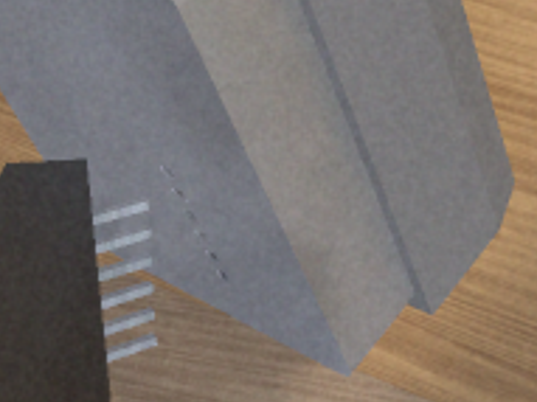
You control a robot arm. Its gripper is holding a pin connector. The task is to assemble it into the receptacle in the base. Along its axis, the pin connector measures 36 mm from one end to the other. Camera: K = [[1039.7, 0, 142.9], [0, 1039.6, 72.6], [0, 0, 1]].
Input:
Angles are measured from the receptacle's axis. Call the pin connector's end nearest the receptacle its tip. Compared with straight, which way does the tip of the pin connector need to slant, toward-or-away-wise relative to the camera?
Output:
Toward the camera
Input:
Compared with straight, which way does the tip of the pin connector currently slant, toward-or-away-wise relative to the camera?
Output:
Away from the camera
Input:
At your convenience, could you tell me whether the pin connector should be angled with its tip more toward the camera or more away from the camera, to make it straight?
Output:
Toward
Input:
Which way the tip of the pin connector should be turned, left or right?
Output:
It should be turned to the left.
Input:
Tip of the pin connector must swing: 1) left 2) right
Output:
1
